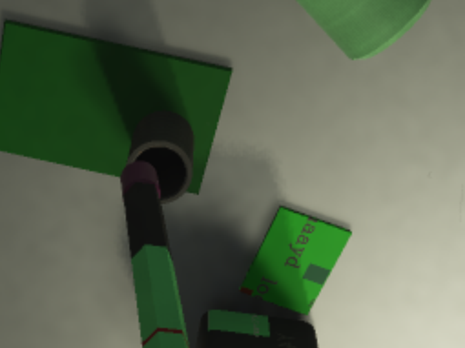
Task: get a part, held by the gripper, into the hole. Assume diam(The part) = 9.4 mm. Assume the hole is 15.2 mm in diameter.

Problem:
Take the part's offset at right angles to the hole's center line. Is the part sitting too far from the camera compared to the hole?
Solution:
No

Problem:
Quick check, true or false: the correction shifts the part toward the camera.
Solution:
False

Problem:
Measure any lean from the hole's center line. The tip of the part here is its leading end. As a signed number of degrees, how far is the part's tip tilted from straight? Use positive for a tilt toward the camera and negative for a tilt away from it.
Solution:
+4°

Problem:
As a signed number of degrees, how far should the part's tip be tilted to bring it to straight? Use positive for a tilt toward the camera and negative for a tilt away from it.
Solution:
-4°

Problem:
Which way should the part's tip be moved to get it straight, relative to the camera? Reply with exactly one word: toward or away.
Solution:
away

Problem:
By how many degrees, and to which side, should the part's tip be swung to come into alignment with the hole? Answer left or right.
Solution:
9 degrees, right

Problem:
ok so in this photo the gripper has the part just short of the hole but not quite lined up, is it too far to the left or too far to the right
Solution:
too far to the left

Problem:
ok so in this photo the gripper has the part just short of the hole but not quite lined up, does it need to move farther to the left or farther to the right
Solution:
farther to the right

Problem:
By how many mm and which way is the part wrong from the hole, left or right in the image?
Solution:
5.2 mm left
